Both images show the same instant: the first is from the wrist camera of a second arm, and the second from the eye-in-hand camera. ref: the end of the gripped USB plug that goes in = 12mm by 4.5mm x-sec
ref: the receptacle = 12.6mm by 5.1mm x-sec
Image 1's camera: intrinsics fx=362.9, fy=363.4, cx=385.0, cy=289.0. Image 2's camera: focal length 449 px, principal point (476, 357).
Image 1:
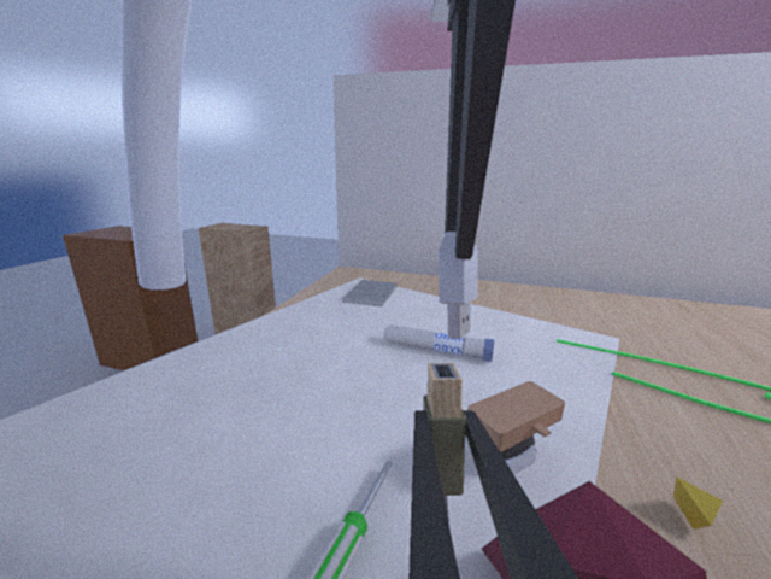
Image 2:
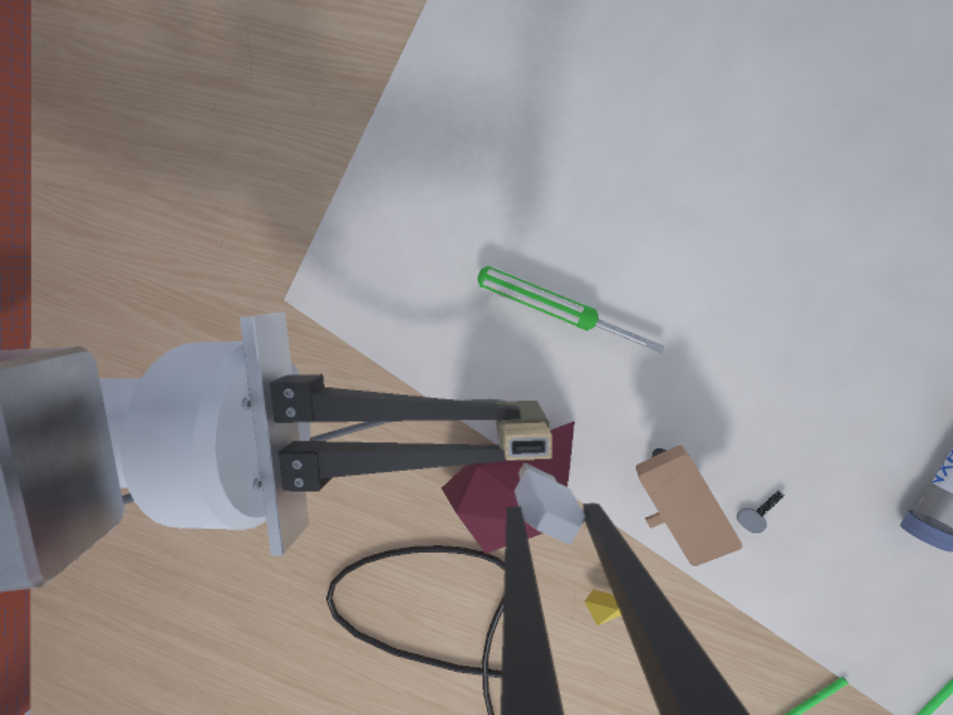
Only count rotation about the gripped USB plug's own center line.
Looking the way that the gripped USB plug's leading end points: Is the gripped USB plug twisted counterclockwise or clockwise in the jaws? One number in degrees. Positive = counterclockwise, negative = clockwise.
-29
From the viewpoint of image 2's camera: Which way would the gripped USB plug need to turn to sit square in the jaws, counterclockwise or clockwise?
counterclockwise
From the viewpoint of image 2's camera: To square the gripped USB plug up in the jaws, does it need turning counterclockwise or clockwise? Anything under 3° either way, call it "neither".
counterclockwise
